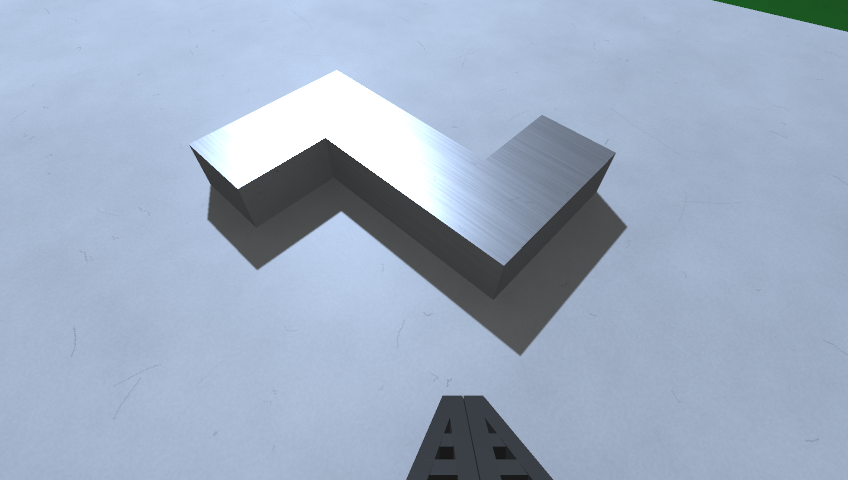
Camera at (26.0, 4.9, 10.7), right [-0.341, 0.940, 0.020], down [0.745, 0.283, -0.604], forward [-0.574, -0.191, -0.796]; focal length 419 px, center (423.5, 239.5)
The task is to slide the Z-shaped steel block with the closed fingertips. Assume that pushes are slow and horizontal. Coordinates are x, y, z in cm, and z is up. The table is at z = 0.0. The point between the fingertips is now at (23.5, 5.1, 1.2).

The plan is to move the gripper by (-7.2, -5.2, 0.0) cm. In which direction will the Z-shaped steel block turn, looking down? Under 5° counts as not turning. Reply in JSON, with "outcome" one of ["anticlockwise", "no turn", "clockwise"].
{"outcome": "no turn"}

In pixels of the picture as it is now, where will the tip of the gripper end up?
(376, 153)
